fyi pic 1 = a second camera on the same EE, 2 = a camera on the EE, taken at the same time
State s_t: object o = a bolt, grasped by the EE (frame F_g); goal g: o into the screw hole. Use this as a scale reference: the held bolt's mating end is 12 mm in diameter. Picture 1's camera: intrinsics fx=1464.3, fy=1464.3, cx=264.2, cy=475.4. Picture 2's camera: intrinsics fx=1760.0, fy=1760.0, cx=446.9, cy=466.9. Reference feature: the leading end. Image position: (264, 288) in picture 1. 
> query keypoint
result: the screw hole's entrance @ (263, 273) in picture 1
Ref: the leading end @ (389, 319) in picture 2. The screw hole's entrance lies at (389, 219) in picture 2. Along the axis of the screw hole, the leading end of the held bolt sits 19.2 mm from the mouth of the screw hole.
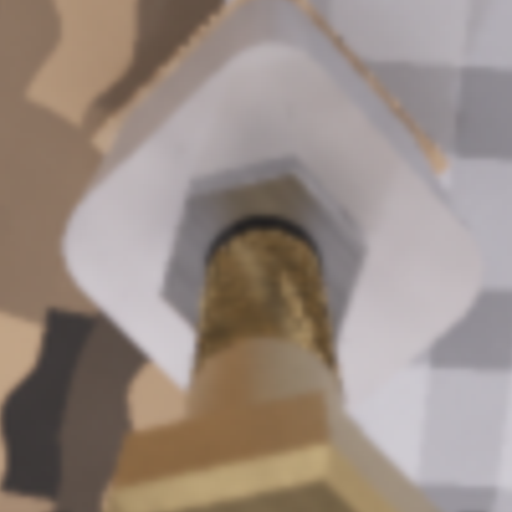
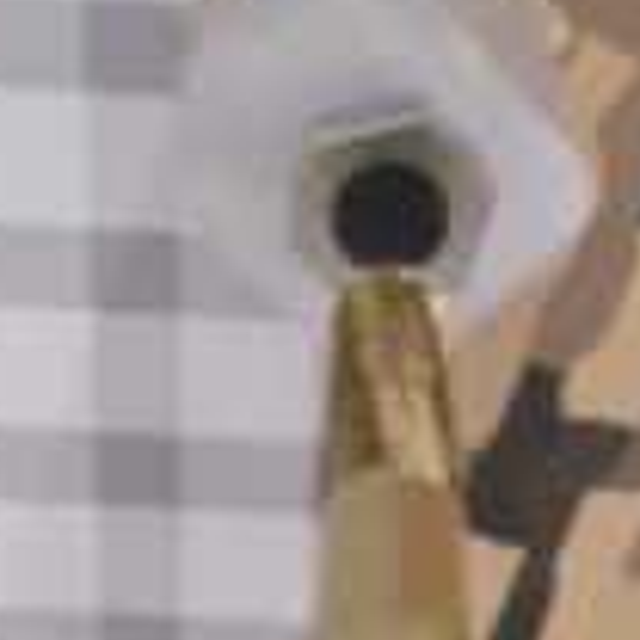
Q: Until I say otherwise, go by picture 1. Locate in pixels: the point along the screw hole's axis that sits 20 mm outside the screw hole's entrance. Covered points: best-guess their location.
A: (263, 325)
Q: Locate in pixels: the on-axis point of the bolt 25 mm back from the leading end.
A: (264, 359)
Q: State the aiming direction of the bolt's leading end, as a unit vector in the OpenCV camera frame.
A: [0.00, -0.35, 0.94]
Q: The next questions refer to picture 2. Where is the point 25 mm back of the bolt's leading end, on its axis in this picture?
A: (390, 440)
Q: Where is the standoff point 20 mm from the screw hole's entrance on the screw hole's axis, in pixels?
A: (390, 290)
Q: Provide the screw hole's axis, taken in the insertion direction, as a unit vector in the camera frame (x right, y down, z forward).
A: [-0.03, -0.47, 0.88]
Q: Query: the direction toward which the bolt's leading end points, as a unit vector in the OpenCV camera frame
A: [-0.03, -0.50, 0.87]
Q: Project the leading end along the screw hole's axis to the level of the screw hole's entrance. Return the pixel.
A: (389, 249)
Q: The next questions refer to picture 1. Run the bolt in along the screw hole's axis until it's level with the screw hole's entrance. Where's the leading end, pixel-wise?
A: (264, 243)
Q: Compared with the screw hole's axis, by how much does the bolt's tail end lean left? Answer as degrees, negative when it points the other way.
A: 0
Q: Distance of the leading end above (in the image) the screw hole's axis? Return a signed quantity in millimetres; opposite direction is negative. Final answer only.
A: +3.5
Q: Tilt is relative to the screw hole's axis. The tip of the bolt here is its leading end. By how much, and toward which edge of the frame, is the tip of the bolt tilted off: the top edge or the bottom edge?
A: 2° toward the bottom edge
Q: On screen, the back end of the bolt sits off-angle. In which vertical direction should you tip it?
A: Down
